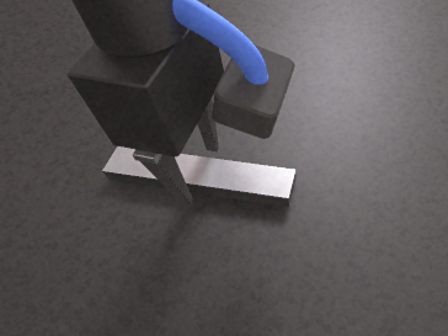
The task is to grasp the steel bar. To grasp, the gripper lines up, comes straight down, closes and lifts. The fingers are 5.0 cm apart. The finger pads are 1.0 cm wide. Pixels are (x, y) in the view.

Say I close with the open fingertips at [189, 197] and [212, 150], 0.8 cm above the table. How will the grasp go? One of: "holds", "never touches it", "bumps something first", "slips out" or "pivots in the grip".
holds
